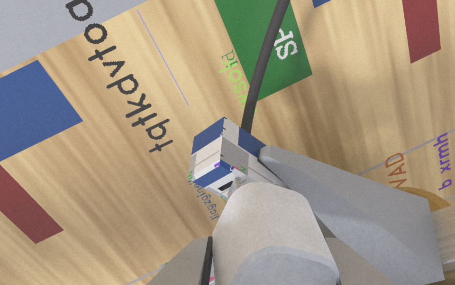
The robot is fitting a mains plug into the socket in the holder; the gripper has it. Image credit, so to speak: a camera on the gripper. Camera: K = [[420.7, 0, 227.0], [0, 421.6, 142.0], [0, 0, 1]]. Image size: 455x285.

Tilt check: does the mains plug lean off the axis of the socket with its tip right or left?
Left
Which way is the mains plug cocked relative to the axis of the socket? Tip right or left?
Left
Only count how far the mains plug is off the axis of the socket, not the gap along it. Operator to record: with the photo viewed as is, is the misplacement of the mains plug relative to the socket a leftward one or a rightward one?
Rightward
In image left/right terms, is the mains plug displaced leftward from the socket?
No
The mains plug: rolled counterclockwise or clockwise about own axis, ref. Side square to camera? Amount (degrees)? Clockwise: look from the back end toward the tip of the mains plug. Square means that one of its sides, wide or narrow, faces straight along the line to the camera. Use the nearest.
Clockwise, 36°
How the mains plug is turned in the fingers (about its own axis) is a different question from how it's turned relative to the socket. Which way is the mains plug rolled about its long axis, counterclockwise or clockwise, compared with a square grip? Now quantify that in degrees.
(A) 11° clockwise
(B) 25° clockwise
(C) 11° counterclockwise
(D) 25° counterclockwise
B
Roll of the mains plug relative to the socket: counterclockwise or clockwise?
Counterclockwise
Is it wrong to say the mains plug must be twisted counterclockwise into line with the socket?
Yes
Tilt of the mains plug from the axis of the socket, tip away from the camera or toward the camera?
Away
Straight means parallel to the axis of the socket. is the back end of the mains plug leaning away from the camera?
no
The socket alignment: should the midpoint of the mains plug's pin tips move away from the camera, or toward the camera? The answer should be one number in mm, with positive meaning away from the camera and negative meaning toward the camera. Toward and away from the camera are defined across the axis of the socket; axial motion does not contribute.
+4.3
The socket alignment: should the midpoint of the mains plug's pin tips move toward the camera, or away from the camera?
Away
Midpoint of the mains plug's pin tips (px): [251, 191]
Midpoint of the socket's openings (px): [241, 194]
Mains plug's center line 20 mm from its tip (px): [261, 232]
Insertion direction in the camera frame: [0.07, -0.77, 0.63]
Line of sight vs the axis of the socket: 58°
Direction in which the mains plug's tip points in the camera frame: [-0.09, -0.46, 0.88]
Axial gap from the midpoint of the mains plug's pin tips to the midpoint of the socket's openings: 1.4 mm
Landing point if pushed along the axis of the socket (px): [251, 187]
